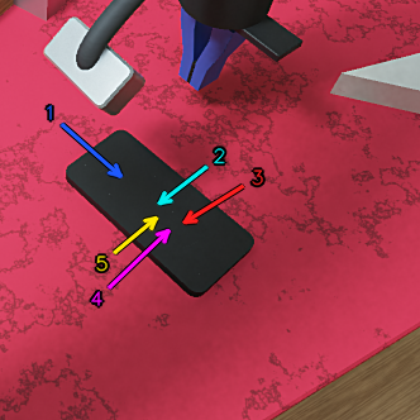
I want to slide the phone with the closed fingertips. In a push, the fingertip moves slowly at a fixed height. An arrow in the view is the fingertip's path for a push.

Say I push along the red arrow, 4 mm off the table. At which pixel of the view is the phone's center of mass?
[155, 207]

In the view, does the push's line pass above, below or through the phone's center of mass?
Below it

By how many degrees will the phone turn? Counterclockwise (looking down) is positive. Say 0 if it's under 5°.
-20
